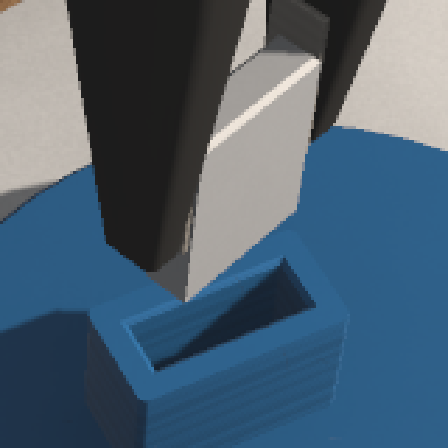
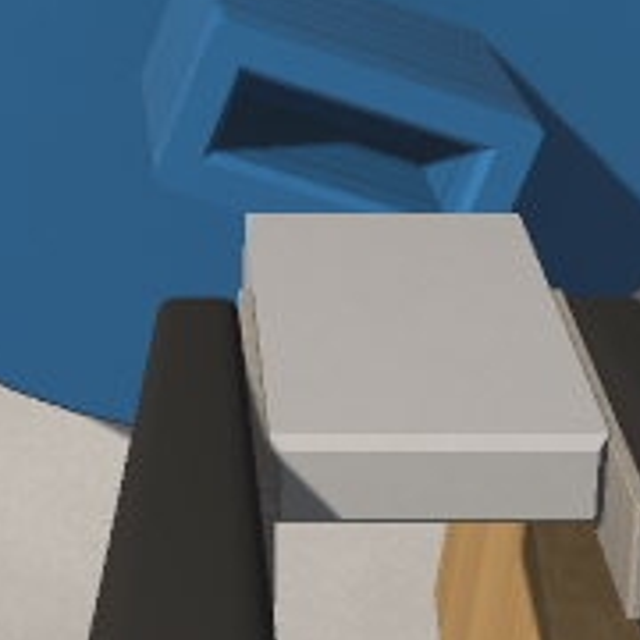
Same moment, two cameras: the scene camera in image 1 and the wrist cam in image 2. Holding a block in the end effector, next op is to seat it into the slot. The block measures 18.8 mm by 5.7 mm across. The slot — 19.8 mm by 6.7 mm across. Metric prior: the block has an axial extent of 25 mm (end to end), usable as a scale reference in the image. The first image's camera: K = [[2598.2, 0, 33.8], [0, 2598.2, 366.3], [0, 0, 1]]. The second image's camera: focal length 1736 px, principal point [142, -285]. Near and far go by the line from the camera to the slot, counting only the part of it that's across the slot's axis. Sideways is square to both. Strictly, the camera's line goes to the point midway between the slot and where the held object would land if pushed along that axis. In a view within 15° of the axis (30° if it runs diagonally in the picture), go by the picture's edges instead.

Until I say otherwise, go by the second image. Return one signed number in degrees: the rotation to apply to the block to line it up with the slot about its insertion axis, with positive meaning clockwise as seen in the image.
20.4

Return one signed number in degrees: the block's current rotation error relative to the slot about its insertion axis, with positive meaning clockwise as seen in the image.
-20.4

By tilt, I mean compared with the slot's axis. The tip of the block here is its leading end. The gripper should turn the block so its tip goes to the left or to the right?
So the tip goes to the left.

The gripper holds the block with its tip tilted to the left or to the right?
The tip is tilted to the right.

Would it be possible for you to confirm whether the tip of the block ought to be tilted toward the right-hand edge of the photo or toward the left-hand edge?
It ought to be tilted toward the left-hand edge.

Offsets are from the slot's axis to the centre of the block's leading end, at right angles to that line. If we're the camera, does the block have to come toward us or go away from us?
toward us

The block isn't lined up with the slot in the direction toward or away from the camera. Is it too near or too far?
Too far

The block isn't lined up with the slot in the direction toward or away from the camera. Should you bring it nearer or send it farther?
Nearer
